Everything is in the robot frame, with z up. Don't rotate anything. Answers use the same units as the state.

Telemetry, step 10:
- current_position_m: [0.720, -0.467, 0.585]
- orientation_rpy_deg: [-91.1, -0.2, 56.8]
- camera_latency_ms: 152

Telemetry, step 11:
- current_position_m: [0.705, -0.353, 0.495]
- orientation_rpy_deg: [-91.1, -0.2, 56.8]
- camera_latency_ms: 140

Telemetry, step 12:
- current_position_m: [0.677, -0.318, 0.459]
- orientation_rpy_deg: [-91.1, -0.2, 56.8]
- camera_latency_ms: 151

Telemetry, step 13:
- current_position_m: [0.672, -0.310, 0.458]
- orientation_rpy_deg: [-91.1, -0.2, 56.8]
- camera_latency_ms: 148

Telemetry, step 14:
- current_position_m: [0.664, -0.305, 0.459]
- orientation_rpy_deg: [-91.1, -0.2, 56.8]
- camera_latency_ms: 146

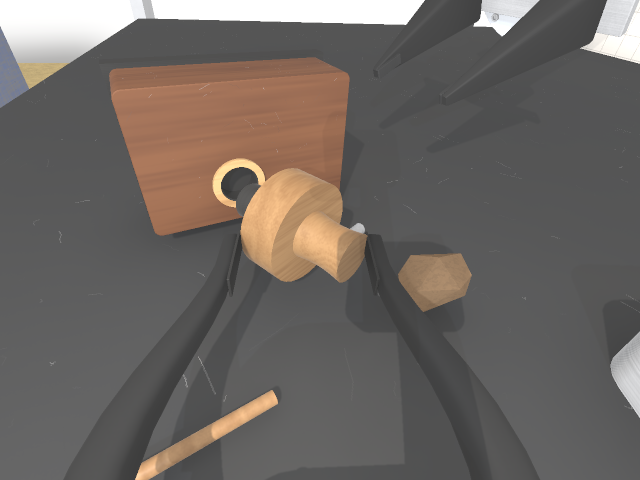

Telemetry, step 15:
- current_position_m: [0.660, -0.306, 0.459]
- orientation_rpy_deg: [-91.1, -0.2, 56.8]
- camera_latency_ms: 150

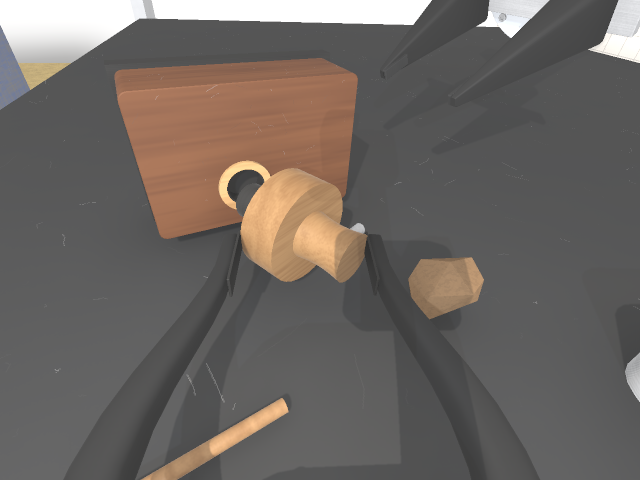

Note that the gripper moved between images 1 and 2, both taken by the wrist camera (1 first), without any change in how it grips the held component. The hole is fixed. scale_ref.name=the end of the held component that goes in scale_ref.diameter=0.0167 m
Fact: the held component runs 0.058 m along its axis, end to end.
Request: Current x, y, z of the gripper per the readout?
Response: [0.660, -0.306, 0.459]

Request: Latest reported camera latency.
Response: 150 ms
